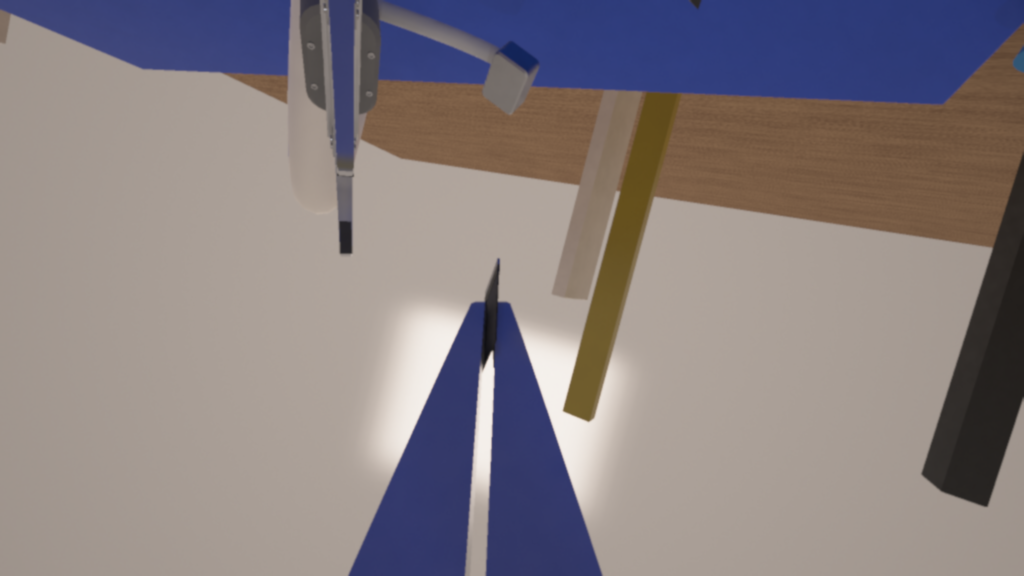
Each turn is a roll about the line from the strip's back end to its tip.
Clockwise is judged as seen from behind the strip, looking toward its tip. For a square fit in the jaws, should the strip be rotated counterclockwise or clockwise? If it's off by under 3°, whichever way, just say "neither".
Counterclockwise
